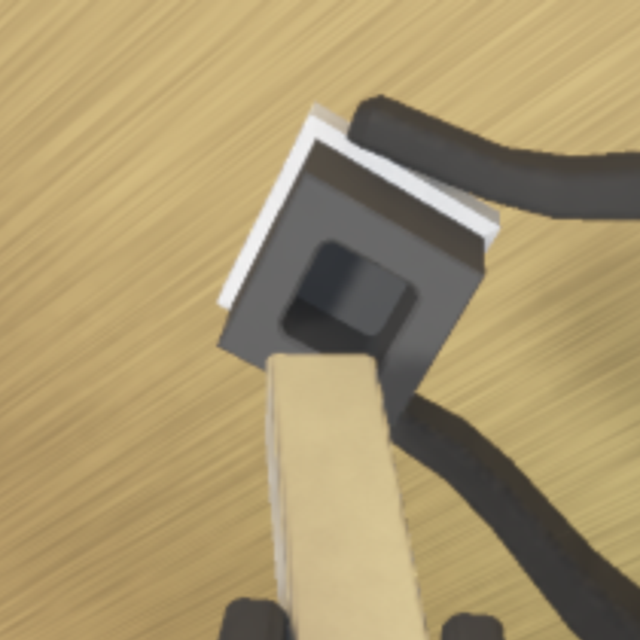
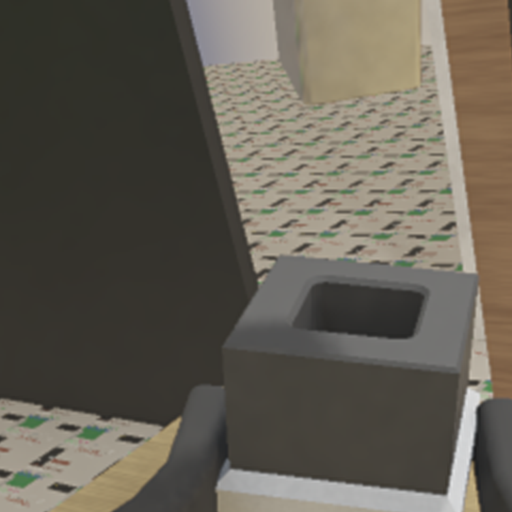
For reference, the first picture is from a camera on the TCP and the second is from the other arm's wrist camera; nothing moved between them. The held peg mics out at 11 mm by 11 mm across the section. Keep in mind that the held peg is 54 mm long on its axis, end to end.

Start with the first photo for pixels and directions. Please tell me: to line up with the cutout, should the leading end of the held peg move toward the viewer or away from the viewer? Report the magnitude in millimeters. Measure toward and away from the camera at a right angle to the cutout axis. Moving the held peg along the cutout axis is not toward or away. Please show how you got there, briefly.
The first photo: tip at (319, 401), cutout at (348, 312)
The second photo: tip at (348, 73), cutout at (360, 305)
Let g be the gap along the axis, d the offset away from the first photo's camera, and s the offset to the right in the first photo
s ≈ -1.4 mm
In the first photo it looks 9.2 mm out along the axis: 0.35 g + 0.94 d + 0.01 s = 9.2
In the second photo it looks 20.6 mm out along the axis: 0.91 g - 0.06 d - 0.42 s = 20.6
Solving: g = 22.1 mm, d = 1.6 mm
Final answer: 1.6 mm toward
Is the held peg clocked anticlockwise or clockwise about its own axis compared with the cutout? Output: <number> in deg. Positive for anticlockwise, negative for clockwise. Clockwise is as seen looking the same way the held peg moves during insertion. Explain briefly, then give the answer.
Across its tip, its midline runs from (265, 401) to (373, 402)
Matched to the cutout, that would run from (271, 380) to (366, 422)
So it's rolled about 25° anticlockwise
Final answer: 25
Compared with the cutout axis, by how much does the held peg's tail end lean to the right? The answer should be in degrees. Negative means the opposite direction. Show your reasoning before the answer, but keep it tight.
Tip at (319, 401)
30 mm back along its center line: (343, 580)
If it were straight, that would be at (293, 544)
The difference has a component of 56.2 px to the right
At about 11.57 px/mm, that's 56.2 / 11.57 = 4.9 mm
Its tail end leans asin(4.9 / 30) = 9° that way, so its tip points to the left
Final answer: 9
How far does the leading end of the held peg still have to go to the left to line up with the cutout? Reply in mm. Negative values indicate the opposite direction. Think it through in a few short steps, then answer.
Tip at (319, 401), cutout at (348, 312)
Gap along the axis ≈ 22.3 mm
Pushed straight in, it lands at (334, 322)
Its miss has a component of 12.2 px to the left
Scale that way ≈ 8.79 px/mm
Offset = 12.2 / 8.79 = 1.4 mm
Final answer: -1.4
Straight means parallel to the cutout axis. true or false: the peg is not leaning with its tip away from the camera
true
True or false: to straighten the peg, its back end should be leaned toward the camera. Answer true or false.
true
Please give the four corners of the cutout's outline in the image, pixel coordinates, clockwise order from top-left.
(325, 239), (421, 293), (370, 382), (276, 331)
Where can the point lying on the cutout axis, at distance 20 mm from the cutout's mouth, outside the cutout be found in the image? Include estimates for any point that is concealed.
(337, 382)
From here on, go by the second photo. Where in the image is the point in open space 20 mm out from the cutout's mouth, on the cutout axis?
(366, 103)
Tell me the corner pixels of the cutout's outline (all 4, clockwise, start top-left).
(314, 275), (426, 287), (411, 338), (288, 325)
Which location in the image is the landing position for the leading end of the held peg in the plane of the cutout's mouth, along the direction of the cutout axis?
(344, 300)
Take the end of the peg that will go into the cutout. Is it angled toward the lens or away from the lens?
Away from the lens
